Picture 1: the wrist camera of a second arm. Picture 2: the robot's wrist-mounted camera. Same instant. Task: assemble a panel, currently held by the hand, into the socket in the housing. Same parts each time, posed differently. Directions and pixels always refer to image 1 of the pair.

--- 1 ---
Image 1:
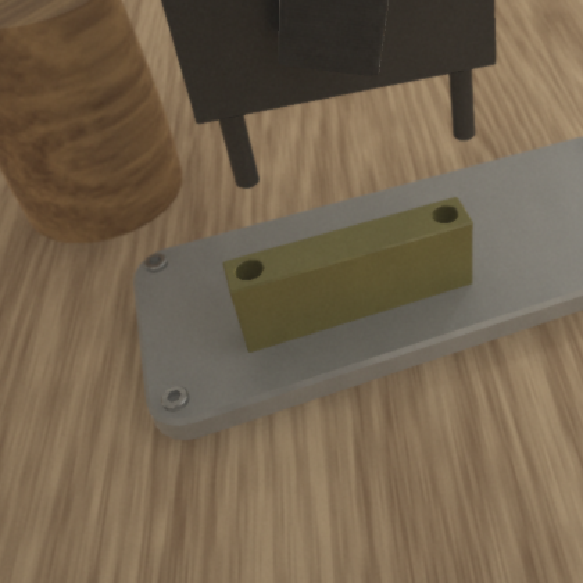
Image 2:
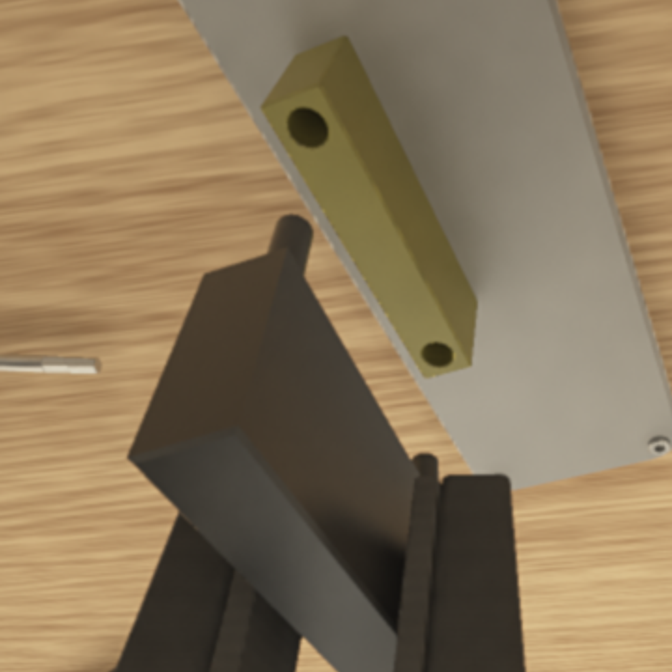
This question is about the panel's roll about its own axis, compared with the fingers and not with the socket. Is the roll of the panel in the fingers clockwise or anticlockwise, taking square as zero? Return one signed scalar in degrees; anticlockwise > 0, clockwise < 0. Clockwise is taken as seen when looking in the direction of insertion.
15

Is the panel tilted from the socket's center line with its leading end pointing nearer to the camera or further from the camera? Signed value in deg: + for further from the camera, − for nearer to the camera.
-7

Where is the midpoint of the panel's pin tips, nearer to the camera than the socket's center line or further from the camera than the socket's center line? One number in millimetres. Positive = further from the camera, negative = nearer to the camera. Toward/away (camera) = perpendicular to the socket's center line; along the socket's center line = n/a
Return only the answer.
0.4

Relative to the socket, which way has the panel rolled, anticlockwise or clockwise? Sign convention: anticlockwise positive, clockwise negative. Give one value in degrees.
-4

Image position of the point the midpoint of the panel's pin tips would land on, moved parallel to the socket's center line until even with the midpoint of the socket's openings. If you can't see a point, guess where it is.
[368, 236]

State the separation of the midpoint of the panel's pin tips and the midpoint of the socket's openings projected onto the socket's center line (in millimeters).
19.2 mm

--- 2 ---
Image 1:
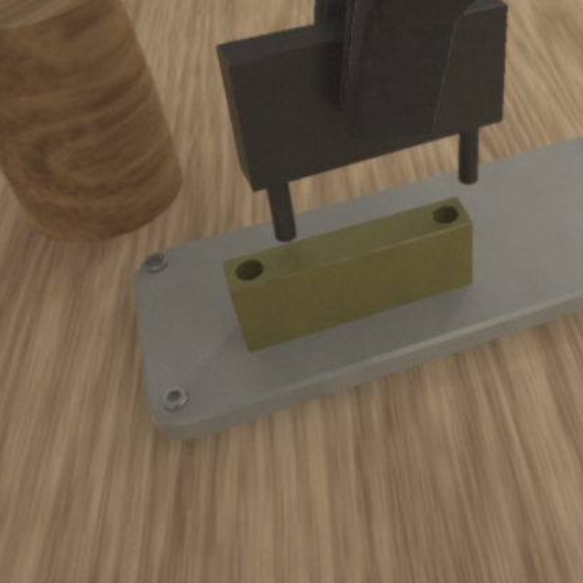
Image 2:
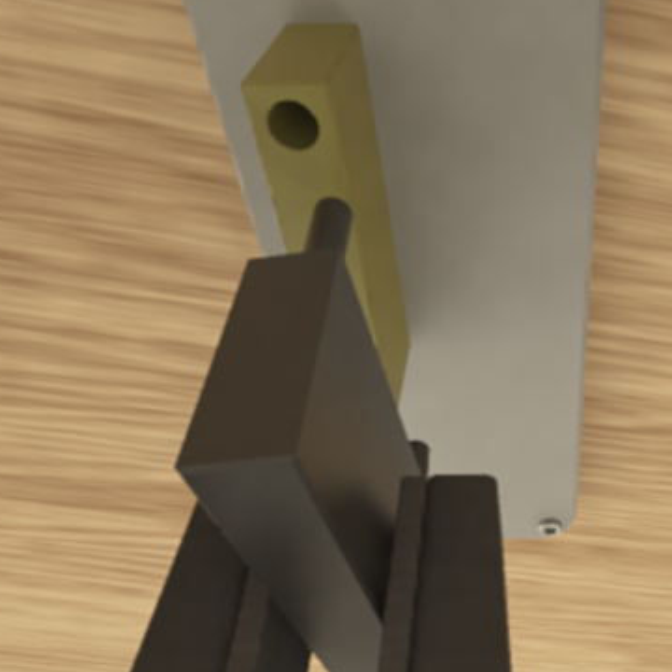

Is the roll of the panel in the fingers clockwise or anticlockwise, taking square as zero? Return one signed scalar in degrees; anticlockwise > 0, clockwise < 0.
6

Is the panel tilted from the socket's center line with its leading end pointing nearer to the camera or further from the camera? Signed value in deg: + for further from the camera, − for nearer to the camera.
-4

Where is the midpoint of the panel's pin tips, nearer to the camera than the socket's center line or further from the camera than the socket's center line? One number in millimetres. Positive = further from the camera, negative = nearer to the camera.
6.7

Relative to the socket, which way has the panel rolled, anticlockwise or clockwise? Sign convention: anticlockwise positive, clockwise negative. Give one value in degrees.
6

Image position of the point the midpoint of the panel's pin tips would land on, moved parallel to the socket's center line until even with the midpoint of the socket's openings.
[382, 213]

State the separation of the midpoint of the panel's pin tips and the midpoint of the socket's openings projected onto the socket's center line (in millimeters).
1.5 mm

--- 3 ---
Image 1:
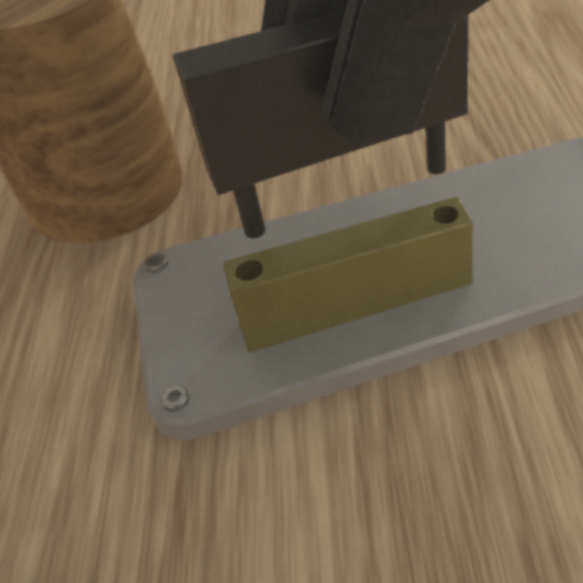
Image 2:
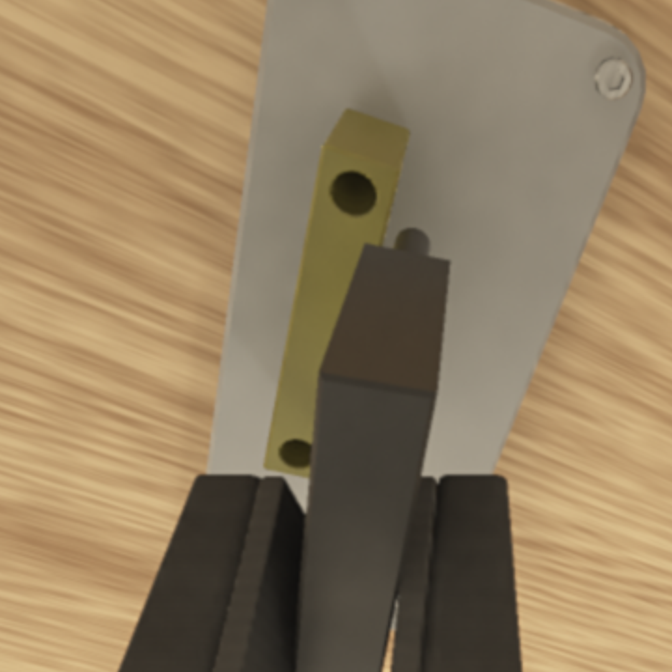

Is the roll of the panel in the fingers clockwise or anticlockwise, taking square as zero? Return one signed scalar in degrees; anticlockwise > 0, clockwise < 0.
-14

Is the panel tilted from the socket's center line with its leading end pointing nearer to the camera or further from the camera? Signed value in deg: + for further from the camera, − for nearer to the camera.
1

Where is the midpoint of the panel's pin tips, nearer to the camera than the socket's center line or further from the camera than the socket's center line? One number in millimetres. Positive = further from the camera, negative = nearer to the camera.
10.2

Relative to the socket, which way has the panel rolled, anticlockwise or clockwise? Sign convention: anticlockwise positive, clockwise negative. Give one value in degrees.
6

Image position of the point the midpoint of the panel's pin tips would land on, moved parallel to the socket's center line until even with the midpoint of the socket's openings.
[350, 205]

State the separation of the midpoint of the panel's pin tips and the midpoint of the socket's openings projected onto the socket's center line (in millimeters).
1.5 mm
